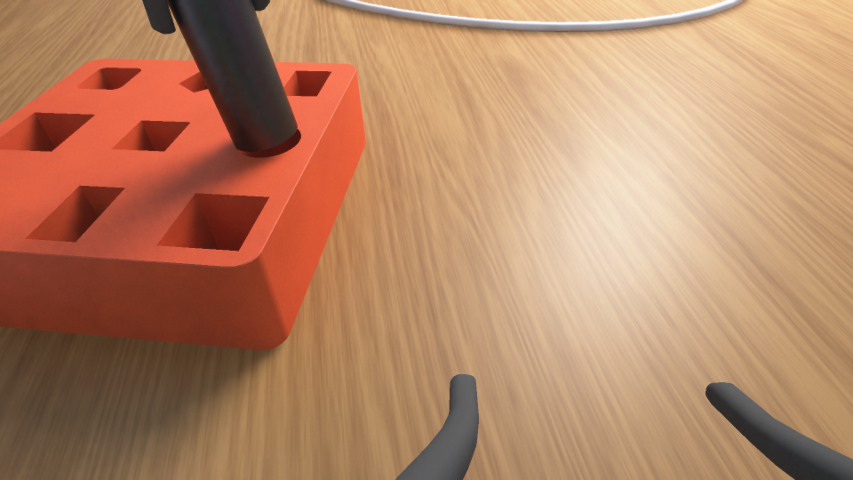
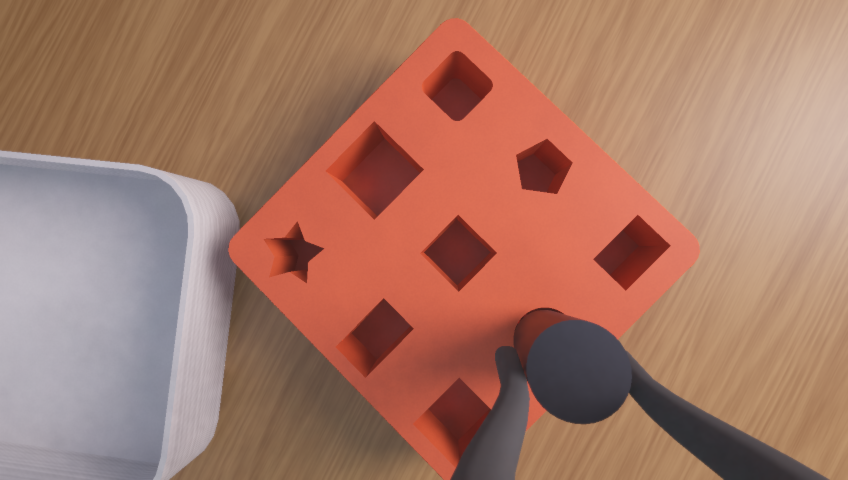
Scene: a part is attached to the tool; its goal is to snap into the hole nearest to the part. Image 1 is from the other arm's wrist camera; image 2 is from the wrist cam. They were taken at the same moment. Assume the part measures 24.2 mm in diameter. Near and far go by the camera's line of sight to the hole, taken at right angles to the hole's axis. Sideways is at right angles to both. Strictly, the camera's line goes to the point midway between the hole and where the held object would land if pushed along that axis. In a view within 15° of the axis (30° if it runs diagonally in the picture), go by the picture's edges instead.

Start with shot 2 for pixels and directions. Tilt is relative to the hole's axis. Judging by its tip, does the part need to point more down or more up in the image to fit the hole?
up
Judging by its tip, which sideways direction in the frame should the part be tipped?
Left
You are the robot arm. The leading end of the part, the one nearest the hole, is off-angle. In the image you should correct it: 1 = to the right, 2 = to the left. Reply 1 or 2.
2
